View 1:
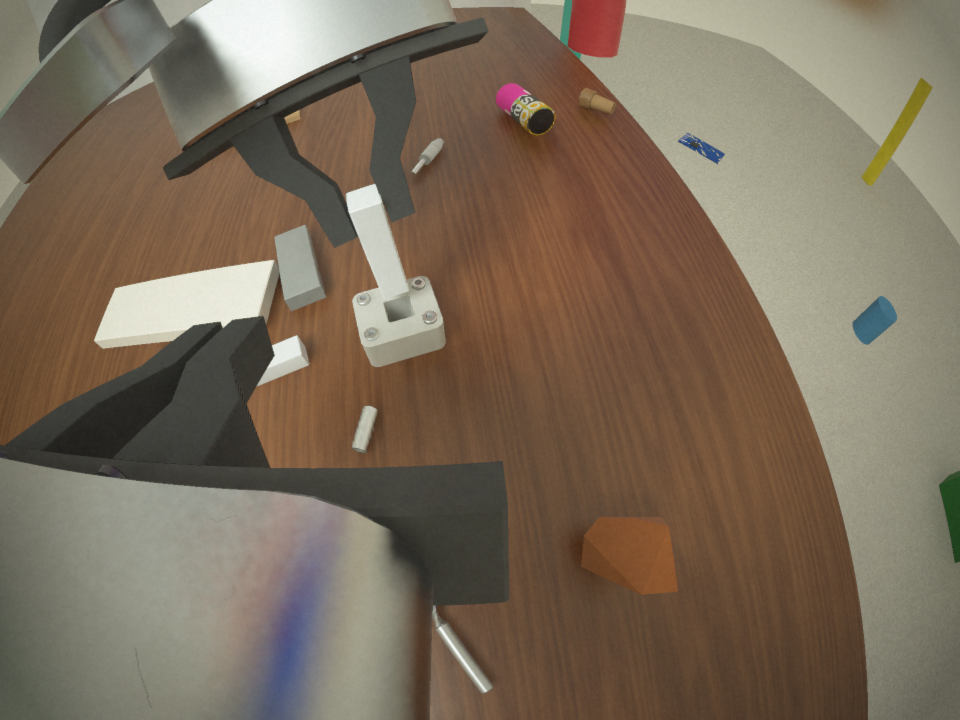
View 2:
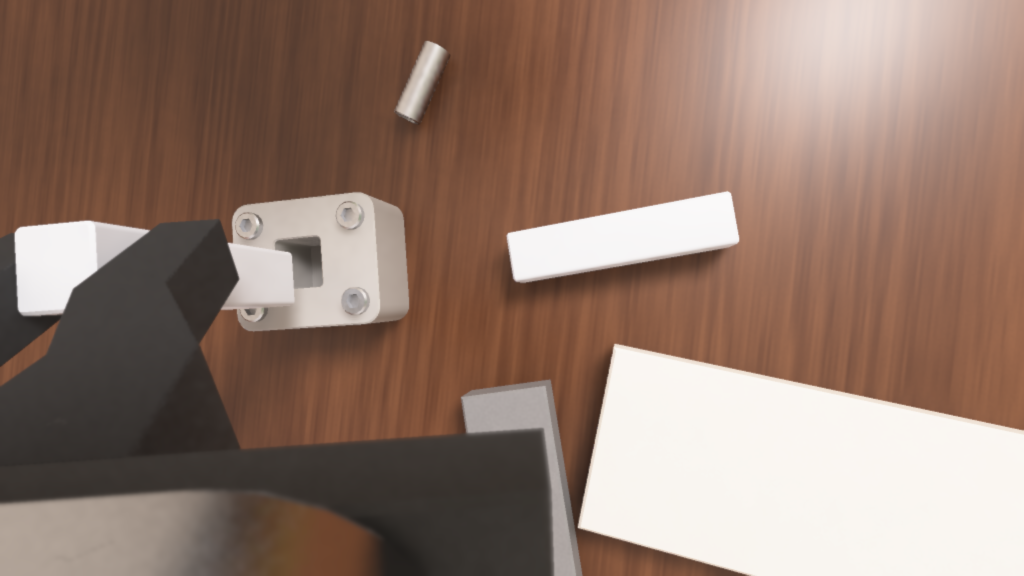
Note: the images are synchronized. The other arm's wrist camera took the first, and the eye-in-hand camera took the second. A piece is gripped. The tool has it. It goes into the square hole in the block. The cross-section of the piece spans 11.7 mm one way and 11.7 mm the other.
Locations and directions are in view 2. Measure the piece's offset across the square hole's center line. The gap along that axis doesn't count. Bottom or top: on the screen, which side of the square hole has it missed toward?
bottom

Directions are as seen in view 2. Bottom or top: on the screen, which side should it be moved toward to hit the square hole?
top

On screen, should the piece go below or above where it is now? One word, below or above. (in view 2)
above

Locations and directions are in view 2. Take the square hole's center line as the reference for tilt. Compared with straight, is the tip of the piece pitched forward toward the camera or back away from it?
The tip is pitched back away from the camera.
